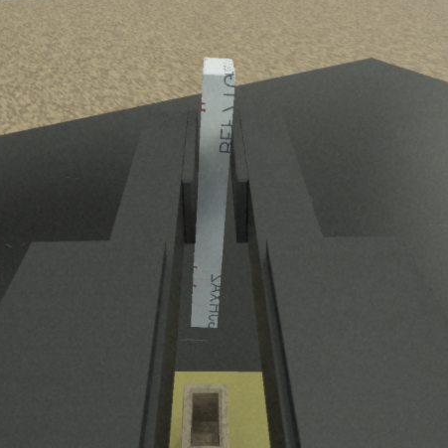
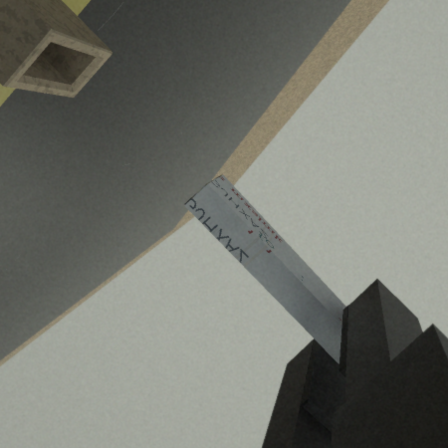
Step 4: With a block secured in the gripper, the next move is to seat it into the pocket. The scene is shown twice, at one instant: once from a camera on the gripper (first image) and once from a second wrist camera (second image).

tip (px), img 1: (204, 308)
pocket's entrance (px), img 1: (205, 416)
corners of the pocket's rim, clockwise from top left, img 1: (192, 390), (218, 390), (219, 444), (190, 443)
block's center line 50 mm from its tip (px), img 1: (212, 163)
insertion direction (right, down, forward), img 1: [0.00, 0.89, 0.46]
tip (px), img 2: (204, 188)
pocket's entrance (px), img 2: (64, 68)
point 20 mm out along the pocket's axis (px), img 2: (132, 135)
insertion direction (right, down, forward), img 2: [-0.69, -0.71, -0.14]
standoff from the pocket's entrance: 38.0 mm
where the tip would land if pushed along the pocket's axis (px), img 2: (89, 73)
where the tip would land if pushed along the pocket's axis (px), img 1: (204, 389)
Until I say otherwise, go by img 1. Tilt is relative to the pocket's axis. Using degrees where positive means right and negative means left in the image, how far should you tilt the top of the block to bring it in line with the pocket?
-3°
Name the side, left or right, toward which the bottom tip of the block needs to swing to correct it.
right
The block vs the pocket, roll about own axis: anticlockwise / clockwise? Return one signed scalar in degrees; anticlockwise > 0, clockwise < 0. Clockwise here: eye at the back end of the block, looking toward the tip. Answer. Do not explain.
0
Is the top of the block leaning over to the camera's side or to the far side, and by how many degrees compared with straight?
To the far side, 5 degrees.
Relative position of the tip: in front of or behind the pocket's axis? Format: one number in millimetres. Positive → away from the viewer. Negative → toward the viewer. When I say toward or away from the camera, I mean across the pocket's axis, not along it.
10.2
